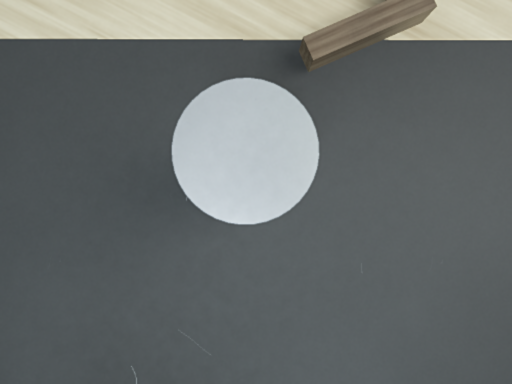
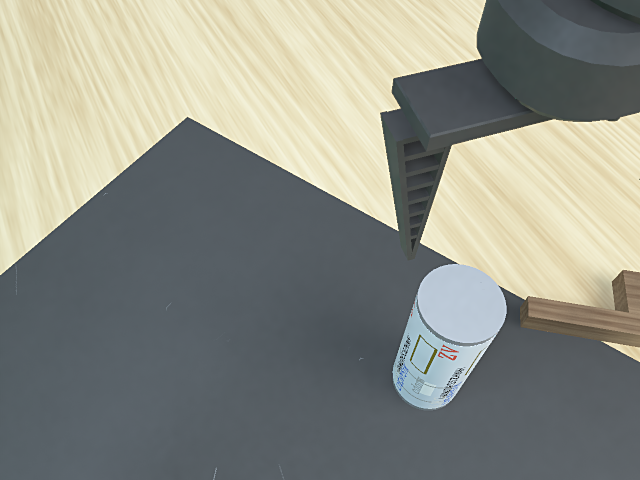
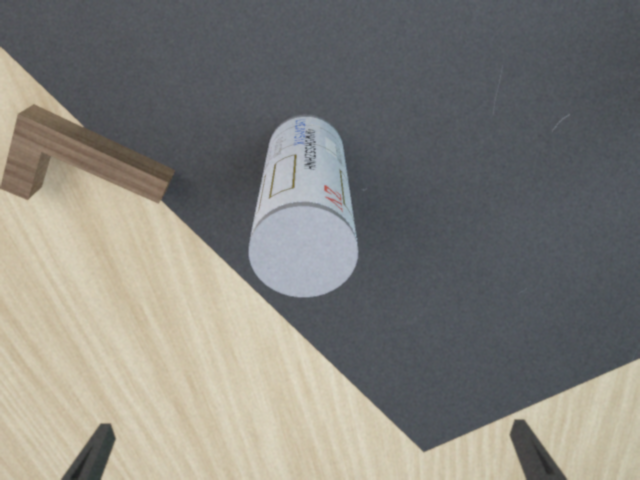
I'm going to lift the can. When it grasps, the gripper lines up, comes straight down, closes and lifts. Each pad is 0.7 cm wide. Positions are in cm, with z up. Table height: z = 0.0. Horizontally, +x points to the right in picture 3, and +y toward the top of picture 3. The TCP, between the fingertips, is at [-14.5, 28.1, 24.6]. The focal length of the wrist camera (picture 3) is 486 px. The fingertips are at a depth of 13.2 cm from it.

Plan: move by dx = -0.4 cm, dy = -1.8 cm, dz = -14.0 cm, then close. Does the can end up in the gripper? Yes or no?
Yes
